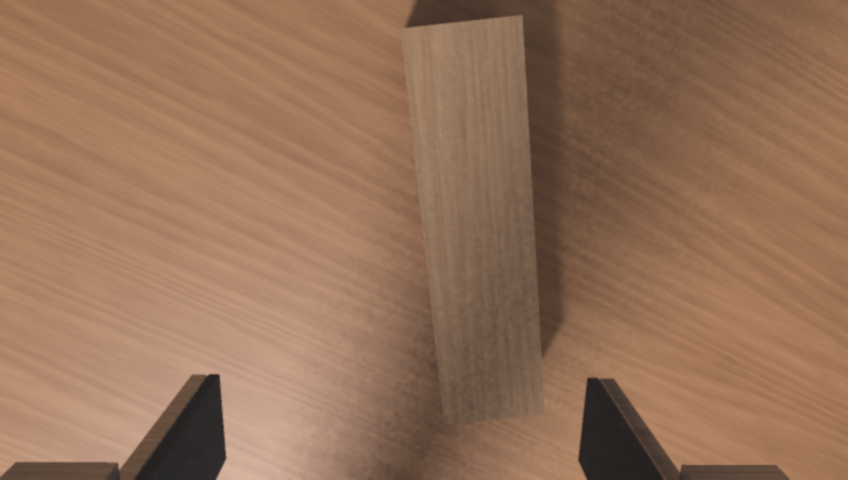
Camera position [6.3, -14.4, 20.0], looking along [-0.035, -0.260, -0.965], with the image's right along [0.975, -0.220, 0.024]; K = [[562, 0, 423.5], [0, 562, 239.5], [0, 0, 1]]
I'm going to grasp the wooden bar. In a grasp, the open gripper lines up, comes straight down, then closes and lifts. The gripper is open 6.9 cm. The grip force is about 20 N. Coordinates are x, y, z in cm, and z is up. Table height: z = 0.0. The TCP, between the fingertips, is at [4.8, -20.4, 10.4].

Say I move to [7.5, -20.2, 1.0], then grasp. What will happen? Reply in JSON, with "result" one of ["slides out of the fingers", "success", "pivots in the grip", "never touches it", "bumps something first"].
{"result": "success"}
